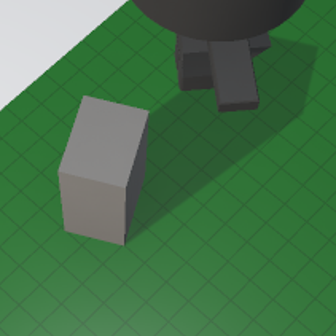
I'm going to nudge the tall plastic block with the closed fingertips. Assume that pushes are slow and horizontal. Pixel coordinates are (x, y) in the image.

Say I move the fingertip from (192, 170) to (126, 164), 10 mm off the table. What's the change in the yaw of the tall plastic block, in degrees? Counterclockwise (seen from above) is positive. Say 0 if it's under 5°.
21
